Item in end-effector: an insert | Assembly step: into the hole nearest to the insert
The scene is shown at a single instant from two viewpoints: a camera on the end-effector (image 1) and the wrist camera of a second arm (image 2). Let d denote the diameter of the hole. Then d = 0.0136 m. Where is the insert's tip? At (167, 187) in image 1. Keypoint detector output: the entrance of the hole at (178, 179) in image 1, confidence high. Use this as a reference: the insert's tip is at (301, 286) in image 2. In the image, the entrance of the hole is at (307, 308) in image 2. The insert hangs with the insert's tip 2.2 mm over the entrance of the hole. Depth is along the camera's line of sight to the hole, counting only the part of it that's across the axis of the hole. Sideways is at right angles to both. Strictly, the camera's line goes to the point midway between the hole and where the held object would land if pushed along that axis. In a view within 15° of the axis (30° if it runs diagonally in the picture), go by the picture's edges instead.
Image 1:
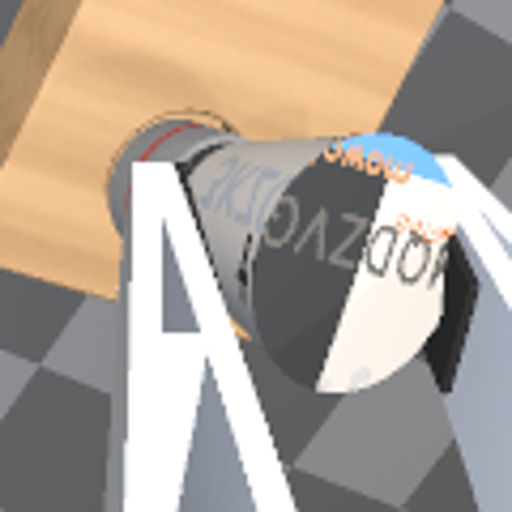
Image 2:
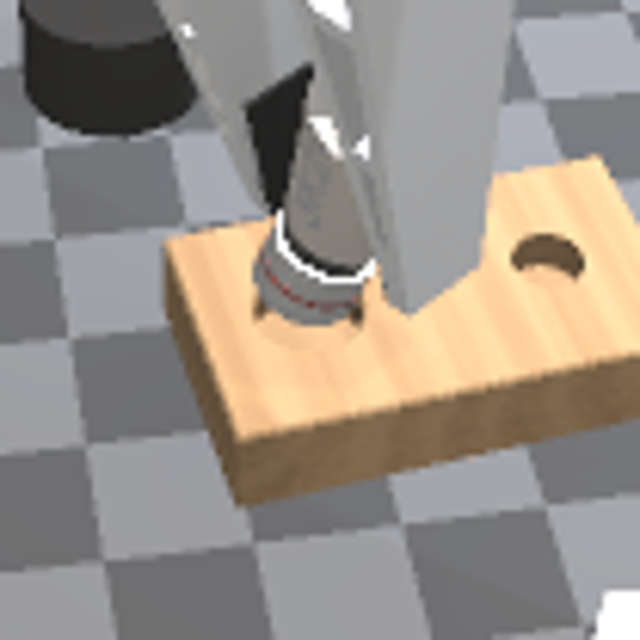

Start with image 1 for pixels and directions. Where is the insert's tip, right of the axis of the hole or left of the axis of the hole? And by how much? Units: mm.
1.3 mm left
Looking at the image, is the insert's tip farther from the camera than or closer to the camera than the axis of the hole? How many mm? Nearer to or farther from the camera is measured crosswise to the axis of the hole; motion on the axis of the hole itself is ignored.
1.4 mm closer
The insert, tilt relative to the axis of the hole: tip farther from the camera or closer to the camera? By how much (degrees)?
4° farther
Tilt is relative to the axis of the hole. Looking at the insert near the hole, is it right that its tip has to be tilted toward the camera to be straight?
Yes
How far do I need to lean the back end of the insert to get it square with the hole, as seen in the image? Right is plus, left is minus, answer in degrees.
-18°
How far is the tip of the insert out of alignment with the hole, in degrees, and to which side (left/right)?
18 degrees, left
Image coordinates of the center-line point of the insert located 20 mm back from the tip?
(289, 236)
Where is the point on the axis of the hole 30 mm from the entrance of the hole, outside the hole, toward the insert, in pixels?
(292, 345)
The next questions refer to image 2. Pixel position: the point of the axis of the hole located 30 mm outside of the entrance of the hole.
(318, 130)
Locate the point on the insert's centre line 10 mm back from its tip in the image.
(330, 234)
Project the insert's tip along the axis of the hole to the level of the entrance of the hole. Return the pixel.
(300, 298)
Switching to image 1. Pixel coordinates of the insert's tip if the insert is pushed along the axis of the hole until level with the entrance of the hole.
(160, 177)
